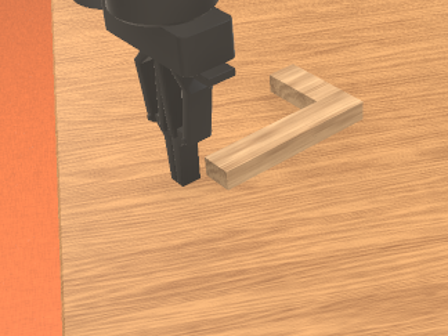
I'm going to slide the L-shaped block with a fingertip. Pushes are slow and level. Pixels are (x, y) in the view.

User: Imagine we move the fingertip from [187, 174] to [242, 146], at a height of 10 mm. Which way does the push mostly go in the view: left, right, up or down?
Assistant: right

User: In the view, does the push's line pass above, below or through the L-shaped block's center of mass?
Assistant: Through it

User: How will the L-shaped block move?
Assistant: It slides along with almost no turn.
